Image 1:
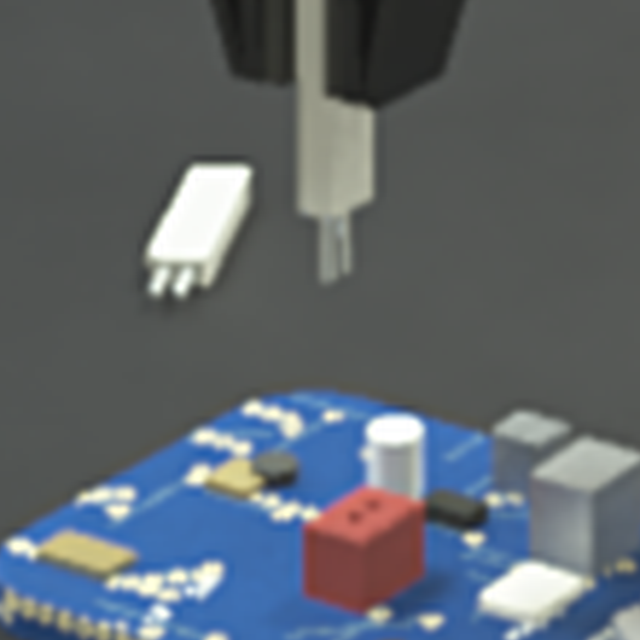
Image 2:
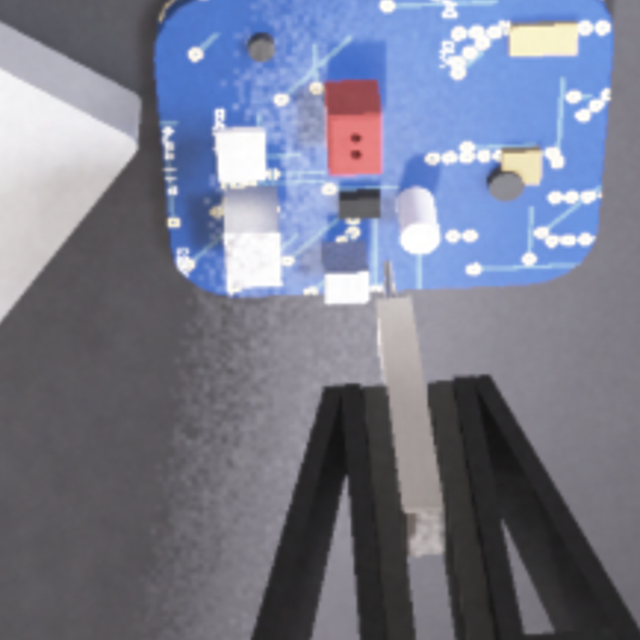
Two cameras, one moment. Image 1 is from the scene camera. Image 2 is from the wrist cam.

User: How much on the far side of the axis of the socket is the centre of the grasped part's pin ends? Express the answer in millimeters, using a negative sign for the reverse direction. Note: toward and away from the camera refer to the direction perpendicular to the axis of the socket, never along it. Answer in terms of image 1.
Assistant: -0.3
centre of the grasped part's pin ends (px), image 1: (336, 274)
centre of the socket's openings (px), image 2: (355, 147)

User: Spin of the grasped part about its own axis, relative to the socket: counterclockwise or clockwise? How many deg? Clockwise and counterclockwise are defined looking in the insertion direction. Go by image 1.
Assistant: Hard to tell from this view: probably between 13.0 degrees clockwise and 15.0 degrees counterclockwise. A closer look or another angle would help.
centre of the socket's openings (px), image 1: (364, 510)
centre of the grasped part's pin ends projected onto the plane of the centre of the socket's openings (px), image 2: (370, 135)
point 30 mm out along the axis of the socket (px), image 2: (376, 337)
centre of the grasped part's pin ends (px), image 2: (387, 272)
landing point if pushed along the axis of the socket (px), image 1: (336, 513)

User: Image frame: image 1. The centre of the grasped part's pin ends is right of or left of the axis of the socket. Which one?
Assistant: left

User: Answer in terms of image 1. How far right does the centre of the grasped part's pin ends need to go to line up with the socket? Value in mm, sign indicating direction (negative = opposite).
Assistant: 2.5
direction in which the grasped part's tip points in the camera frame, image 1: [-0.03, 0.98, 0.21]
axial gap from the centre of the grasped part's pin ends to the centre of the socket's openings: 22.8 mm
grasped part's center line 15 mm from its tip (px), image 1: (335, 113)
